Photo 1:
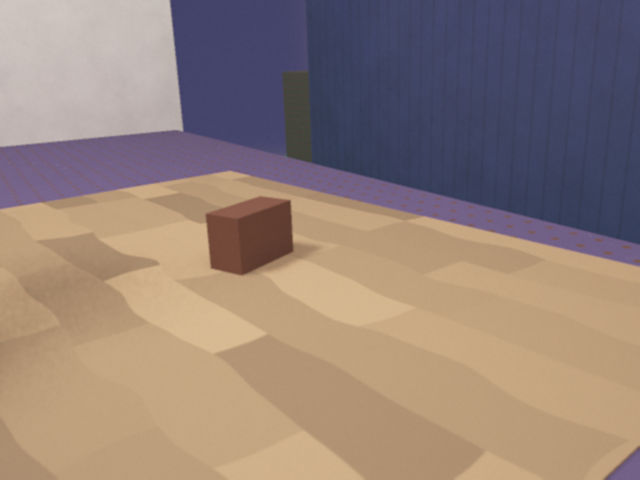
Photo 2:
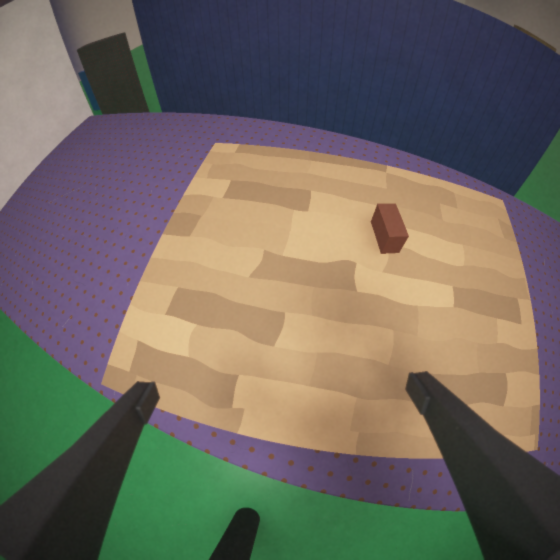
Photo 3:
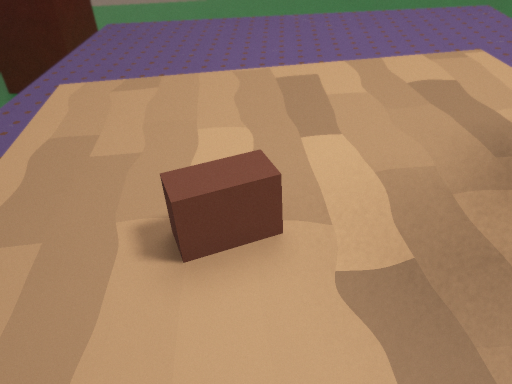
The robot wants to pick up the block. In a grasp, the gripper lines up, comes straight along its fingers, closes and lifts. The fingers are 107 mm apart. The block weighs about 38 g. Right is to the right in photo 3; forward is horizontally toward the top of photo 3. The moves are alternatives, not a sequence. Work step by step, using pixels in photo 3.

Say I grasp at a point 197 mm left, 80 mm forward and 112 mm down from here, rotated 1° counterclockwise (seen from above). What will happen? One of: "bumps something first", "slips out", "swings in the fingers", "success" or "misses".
Open fingertips: (236, 102) and (324, 207)
Their height above the table: 40 mm
Way in: clear.
Between the pads: nothing. They close 6 mm short of it.
Answer: misses

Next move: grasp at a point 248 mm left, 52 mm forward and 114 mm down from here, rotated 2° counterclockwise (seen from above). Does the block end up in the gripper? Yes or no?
Open fingertips: (134, 135) and (180, 272)
Their height above the table: 38 mm
Way in: clear.
Between the pads: nothing. They close 2 mm to the side of it.
Answer: No

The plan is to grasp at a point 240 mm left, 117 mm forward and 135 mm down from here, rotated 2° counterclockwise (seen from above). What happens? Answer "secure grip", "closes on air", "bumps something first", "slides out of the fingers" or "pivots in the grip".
Open fingertips: (175, 117) and (223, 204)
Their height above the table: 17 mm
Way in: a finger hits the block at (267, 164).
Answer: bumps something first

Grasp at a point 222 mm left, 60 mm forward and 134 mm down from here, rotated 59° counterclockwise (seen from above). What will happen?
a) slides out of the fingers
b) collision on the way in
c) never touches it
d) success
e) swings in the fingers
Open fingertips: (114, 201) and (339, 220)
Their height above the table: 18 mm
Way in: clear.
The fingers overlap it by 27 mm from their tips.
Width at the pads: 54 mm
Once gripped, the pads press on it head-on.
Weight: about 38 g
Center of mass: (223, 204)
The pads can hold that.
Answer: d
